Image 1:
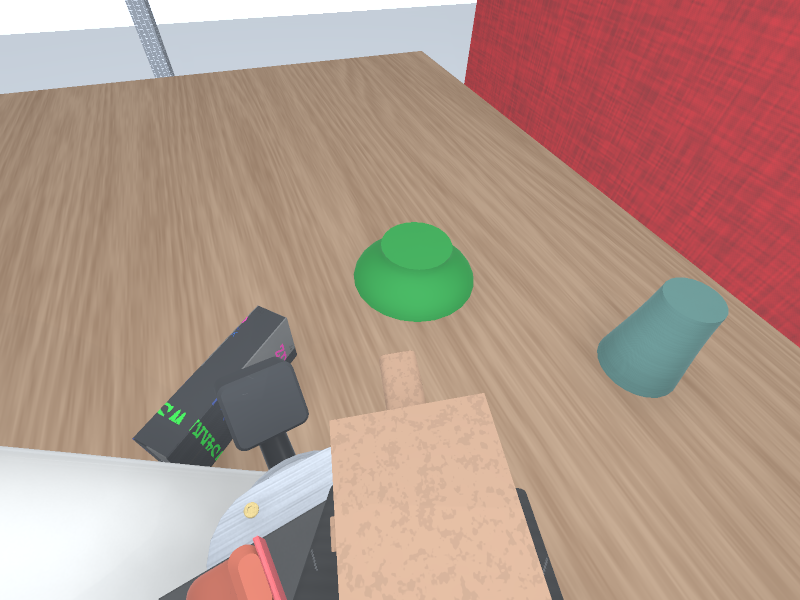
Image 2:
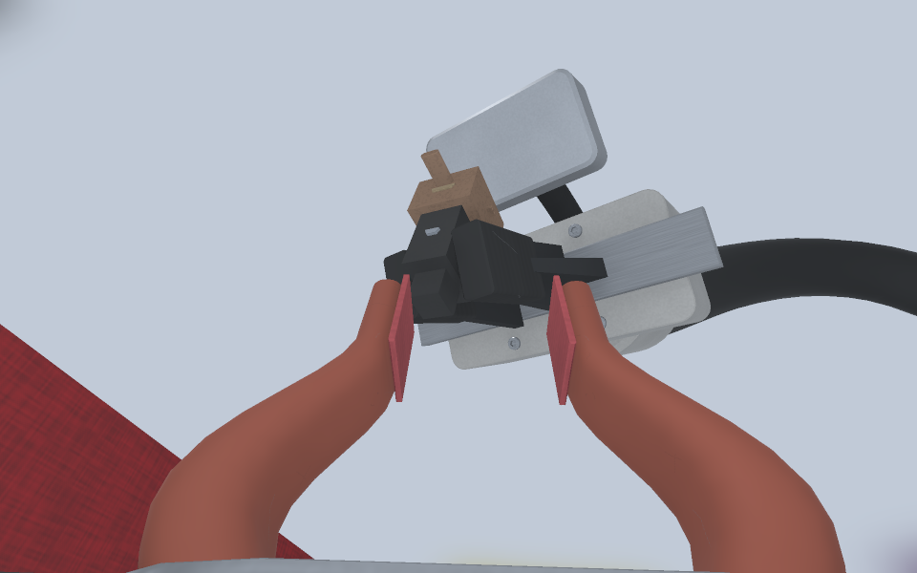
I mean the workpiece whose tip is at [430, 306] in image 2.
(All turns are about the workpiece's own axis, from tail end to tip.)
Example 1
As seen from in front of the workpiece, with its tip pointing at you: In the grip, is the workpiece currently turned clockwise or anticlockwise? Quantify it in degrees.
Clockwise, 11.5 degrees
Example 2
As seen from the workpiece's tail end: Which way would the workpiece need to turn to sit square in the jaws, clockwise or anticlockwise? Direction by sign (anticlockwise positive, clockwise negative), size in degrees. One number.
-11.5
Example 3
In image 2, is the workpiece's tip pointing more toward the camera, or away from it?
Toward
